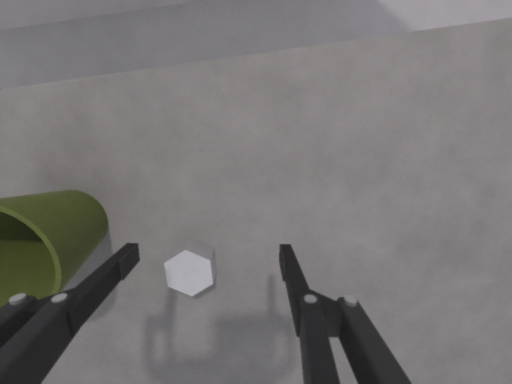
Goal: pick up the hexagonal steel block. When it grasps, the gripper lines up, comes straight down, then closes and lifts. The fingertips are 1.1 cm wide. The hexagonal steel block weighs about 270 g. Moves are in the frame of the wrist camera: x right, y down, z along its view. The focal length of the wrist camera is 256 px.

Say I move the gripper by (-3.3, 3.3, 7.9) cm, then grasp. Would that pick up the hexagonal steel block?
Yes
